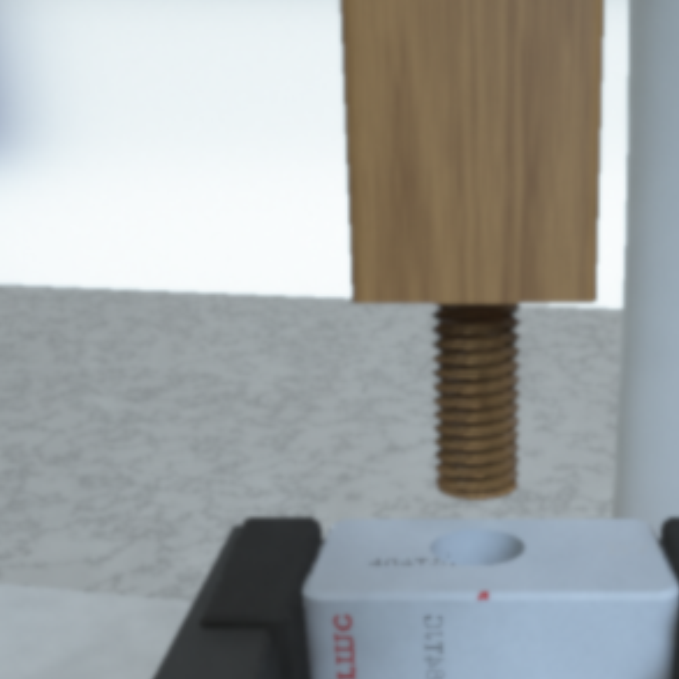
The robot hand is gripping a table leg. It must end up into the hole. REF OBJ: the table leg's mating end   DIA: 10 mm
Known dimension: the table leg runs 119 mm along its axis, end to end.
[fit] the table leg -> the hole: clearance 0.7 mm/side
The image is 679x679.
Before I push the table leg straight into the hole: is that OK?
Yes. It's lined up and straight, so push it straight in.
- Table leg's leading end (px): (477, 487)
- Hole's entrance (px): (477, 546)
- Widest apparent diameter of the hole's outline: 94 px
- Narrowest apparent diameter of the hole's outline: 36 px
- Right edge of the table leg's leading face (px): (517, 487)
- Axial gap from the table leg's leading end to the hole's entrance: 7.6 mm
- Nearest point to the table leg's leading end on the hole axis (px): (477, 487)
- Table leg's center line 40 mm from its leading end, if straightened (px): (474, 114)
